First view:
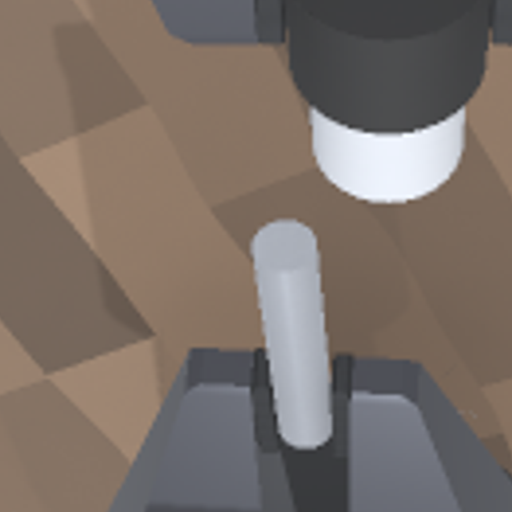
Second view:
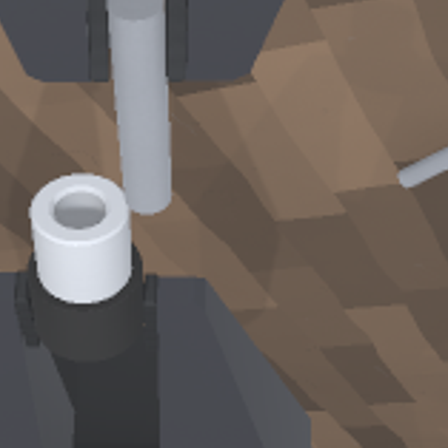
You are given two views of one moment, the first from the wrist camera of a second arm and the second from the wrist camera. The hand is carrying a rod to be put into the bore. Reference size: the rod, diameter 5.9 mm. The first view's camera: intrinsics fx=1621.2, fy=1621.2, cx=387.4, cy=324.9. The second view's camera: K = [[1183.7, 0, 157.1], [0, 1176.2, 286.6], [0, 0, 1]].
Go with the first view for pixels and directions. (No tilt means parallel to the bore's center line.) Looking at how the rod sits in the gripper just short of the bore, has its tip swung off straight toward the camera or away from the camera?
Its tip has swung 5° away from the camera.

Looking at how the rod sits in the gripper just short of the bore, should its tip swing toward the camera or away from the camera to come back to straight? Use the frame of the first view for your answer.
Its tip should swing 5° toward the camera.

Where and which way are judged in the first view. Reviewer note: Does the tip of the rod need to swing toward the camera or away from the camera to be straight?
The tip needs to swing 5° toward the camera.

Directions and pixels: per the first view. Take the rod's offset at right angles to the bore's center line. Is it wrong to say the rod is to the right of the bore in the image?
Yes

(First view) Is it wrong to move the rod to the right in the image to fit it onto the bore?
No

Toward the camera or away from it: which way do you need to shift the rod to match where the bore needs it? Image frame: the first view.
Away
